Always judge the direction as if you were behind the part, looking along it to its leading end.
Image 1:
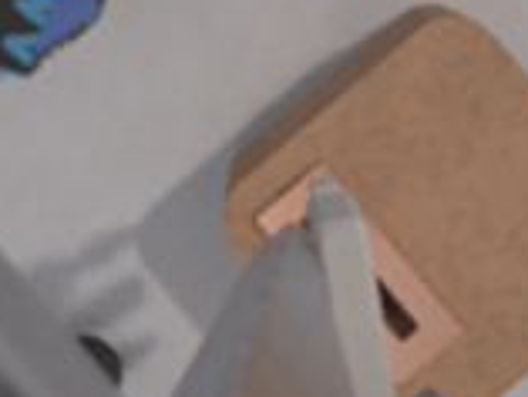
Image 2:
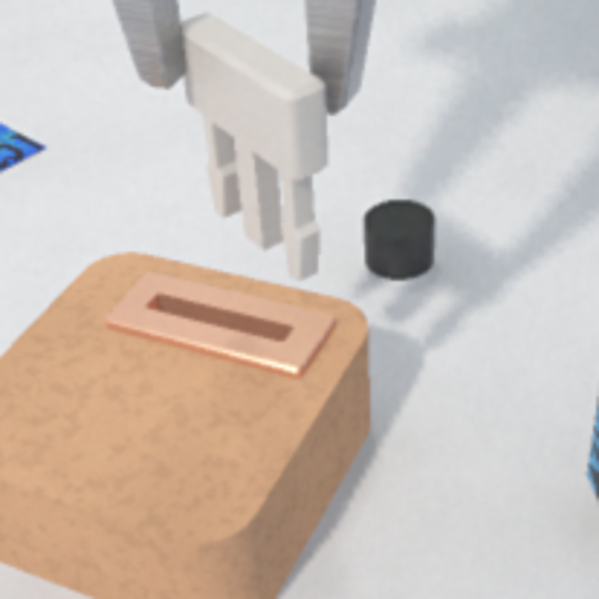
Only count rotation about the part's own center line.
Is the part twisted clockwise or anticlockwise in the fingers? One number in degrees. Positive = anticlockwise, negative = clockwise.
-31
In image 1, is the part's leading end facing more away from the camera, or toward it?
away
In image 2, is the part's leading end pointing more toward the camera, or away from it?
away
